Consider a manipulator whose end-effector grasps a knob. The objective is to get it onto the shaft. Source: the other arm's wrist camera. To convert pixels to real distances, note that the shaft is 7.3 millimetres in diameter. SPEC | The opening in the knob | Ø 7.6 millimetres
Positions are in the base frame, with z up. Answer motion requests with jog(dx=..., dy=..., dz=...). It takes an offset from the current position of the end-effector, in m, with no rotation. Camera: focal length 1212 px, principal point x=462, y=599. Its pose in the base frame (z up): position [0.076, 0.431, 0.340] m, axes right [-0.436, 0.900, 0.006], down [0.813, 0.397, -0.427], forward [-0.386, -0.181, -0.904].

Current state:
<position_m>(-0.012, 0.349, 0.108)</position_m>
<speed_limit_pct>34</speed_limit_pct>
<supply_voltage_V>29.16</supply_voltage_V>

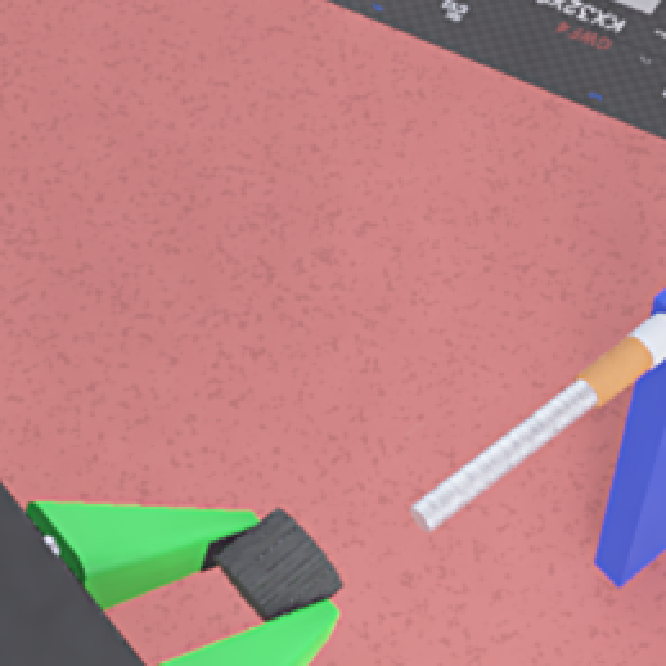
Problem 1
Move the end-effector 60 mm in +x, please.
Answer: jog(dx=0.060, dy=0.000, dz=0.000)
